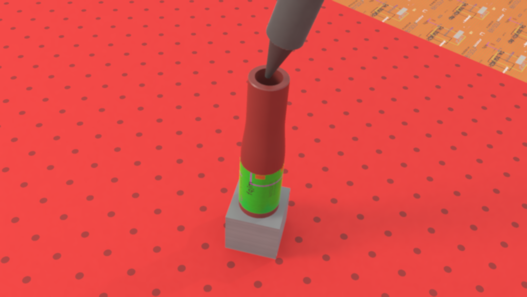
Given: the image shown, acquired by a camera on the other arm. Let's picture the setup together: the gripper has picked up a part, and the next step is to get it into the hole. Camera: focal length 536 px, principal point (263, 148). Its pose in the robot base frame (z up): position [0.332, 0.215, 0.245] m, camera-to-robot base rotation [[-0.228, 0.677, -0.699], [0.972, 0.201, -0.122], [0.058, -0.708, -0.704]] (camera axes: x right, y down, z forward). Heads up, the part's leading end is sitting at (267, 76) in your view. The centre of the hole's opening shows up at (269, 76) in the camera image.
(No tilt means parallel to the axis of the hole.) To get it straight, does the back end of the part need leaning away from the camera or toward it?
Away from the camera

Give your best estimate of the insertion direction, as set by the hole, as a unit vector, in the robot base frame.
[0.00, 0.00, -1.00]

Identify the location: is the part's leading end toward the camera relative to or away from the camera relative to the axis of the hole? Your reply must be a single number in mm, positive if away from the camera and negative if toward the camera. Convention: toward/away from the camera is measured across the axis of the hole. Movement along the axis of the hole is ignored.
-1.7

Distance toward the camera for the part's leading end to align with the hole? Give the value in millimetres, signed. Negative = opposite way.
-1.7

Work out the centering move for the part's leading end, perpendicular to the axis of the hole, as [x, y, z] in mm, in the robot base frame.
[-1.8, 0.3, 0.0]

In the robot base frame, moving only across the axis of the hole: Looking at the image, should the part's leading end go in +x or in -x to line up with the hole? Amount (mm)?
-x, 1.8 mm

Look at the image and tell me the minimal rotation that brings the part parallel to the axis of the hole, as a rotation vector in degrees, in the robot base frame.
[15, -4, 0]

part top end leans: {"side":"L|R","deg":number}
{"side":"R","deg":14}

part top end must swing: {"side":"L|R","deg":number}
{"side":"L","deg":14}

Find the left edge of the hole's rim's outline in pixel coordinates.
(254, 75)

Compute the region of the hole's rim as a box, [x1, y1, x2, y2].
[254, 68, 283, 85]

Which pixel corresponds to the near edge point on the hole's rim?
(268, 85)

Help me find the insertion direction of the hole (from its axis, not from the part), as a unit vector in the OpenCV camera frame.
[-0.06, 0.71, 0.70]

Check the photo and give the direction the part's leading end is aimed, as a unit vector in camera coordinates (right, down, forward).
[-0.29, 0.59, 0.75]

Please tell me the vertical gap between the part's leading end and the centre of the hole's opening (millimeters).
1.4 mm

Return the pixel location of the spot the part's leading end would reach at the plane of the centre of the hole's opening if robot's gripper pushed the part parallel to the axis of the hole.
(267, 79)
